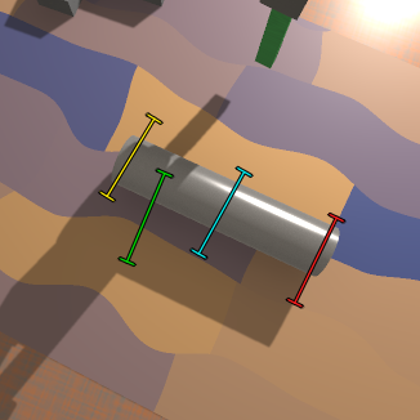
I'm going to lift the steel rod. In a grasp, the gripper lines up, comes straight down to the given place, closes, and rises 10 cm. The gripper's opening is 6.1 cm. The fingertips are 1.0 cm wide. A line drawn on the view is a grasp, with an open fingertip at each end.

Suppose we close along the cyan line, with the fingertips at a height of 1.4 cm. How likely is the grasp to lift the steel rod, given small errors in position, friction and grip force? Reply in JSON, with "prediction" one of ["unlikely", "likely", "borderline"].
{"prediction": "likely"}
